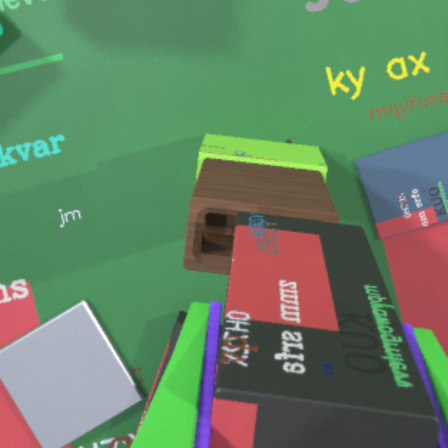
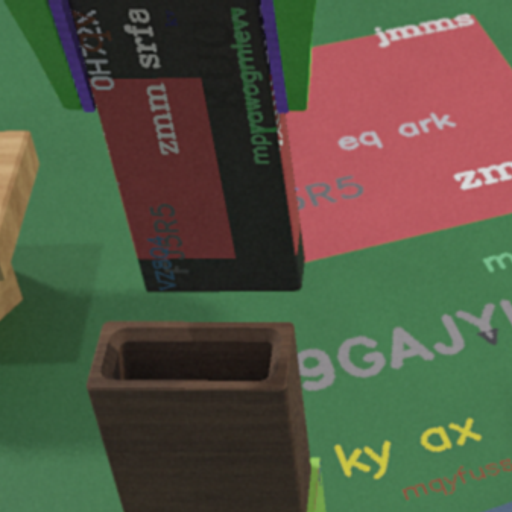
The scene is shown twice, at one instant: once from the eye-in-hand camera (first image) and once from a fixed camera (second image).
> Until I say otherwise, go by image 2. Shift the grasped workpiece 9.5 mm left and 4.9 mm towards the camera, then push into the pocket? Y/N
Yes. It's already straight, so go ahead.
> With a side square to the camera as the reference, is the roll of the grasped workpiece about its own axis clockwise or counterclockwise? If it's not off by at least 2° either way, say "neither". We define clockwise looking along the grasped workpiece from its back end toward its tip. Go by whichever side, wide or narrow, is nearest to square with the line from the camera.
clockwise
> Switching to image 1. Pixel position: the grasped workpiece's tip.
(297, 239)
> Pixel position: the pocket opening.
(261, 242)
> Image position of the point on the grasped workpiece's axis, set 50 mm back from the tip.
(312, 357)
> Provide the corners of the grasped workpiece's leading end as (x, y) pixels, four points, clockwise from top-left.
(237, 210), (364, 226), (359, 268), (232, 252)
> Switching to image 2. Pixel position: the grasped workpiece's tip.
(226, 274)
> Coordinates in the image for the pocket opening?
(192, 353)
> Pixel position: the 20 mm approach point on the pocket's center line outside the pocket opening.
(177, 280)
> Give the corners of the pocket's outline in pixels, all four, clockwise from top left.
(119, 334), (272, 334), (267, 374), (109, 373)
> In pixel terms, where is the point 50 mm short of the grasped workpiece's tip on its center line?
(183, 62)
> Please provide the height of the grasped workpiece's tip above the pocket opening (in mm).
15.1 mm
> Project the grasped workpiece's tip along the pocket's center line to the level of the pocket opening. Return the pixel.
(235, 329)
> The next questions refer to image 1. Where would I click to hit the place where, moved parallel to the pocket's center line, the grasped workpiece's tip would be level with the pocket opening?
(294, 218)
